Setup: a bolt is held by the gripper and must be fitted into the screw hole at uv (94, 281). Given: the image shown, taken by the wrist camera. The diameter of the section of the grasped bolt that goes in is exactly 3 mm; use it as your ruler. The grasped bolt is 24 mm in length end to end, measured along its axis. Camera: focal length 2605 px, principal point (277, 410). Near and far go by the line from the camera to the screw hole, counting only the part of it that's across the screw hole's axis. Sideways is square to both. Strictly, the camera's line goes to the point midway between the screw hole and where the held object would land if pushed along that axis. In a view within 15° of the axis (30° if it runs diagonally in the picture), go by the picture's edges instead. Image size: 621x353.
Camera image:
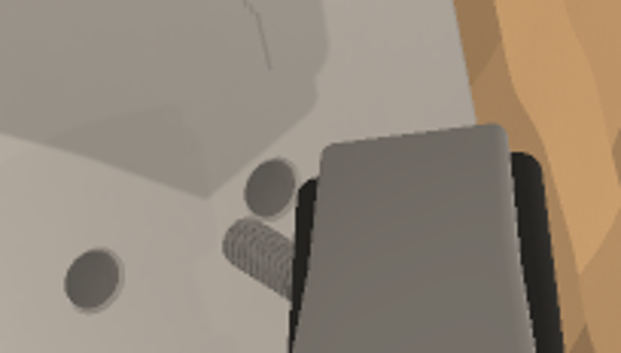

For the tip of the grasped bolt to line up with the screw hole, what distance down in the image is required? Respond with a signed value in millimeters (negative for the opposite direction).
7
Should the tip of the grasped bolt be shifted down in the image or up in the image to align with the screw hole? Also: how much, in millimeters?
down, 7 mm
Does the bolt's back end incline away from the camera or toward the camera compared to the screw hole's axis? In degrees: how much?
toward, 1 degree
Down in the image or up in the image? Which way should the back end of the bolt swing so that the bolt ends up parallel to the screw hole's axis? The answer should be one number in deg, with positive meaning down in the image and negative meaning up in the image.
-1
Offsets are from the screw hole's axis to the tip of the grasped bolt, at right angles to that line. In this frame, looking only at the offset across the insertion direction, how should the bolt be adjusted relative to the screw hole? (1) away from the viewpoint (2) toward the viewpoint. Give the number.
2
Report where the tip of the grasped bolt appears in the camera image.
(242, 241)
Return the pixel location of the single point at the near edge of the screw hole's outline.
(73, 268)
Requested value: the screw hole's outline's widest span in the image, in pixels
61 px
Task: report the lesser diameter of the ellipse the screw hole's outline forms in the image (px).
50 px
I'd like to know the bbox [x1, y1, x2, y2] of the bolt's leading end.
[221, 217, 264, 264]
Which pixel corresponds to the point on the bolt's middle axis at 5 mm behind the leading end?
(288, 269)
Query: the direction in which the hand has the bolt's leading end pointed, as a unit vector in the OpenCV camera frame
[-0.52, -0.37, 0.77]
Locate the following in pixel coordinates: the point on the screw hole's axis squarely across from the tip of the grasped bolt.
(148, 316)
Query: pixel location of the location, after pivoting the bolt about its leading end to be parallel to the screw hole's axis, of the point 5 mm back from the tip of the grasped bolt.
(290, 268)
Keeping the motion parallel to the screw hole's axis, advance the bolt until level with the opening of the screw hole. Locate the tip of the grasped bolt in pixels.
(187, 208)
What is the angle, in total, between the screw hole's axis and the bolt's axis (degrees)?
1 degree
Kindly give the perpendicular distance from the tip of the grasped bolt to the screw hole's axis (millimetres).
7 mm
